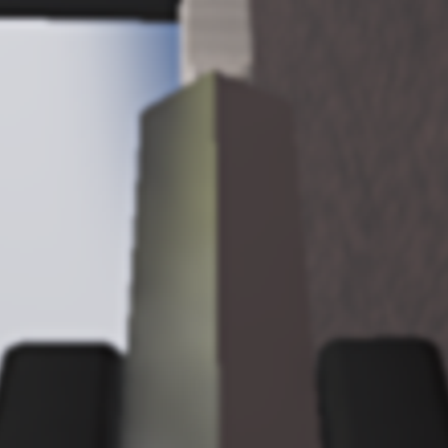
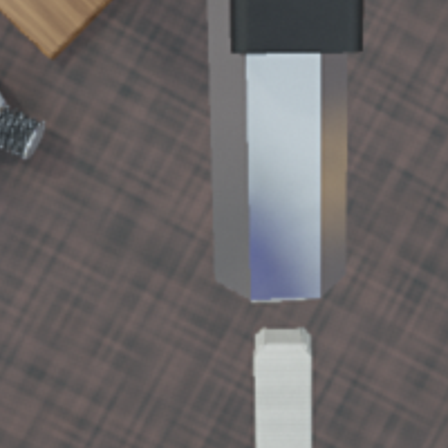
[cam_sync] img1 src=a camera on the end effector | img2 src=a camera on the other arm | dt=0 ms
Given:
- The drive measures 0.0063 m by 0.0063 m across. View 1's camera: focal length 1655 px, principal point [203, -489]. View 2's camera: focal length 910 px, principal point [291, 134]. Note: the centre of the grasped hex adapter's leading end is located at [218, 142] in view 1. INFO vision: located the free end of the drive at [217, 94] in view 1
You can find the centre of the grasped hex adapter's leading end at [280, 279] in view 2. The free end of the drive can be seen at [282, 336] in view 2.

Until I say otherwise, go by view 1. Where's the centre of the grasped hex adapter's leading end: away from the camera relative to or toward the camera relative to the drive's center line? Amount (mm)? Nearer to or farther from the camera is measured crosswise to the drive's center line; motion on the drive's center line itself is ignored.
Toward, 0.2 mm
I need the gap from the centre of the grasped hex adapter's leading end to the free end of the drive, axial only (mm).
6.9 mm
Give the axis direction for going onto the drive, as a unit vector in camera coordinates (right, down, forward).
[0.00, -0.28, 0.96]
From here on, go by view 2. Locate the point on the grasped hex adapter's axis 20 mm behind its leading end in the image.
[279, 104]
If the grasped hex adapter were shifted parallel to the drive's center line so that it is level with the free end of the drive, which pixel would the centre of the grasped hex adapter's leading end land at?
[281, 336]
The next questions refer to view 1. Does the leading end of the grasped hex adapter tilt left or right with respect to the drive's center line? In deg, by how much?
0°
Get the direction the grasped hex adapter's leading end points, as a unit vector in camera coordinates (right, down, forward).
[0.00, -0.28, 0.96]
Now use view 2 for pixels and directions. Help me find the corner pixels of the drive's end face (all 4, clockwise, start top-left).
[260, 327], [304, 326], [306, 346], [259, 346]
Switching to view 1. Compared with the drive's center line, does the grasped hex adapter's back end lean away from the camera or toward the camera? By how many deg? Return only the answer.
0°
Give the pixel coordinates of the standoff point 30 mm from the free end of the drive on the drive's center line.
[222, 352]
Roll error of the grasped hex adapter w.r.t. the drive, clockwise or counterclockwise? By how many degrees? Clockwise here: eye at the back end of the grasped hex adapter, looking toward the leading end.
Counterclockwise, 5°
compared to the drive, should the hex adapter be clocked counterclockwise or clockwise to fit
clockwise
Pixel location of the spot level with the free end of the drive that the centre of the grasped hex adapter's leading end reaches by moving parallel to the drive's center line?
[217, 92]
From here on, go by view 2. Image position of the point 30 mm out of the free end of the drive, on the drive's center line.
[280, 76]
